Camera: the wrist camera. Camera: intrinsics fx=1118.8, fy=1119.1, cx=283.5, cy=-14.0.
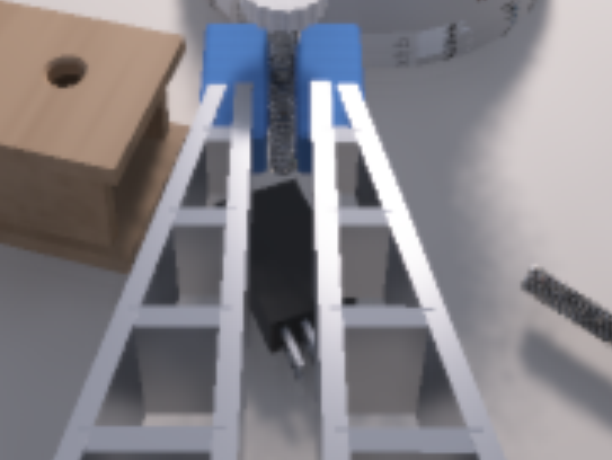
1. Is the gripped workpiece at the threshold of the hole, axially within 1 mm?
yes

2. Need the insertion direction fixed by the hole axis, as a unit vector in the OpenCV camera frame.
[0.00, 0.77, 0.63]

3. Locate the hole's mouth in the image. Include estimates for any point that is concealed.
(65, 71)

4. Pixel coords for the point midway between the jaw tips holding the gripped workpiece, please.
(282, 42)

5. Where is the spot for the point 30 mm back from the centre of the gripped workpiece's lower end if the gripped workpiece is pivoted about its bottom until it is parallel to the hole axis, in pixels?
(283, 20)

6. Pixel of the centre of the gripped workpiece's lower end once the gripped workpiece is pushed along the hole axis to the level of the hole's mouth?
(282, 165)

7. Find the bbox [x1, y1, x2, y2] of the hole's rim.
[46, 58, 84, 84]

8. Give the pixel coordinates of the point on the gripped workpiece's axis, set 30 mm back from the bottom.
(283, 20)

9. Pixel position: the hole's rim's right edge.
(84, 69)

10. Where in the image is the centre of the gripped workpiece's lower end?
(282, 165)

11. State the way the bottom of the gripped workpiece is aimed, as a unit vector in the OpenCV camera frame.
[0.00, 0.77, 0.63]

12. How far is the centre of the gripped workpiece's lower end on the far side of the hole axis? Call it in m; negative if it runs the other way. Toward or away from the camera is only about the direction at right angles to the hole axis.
-0.0262
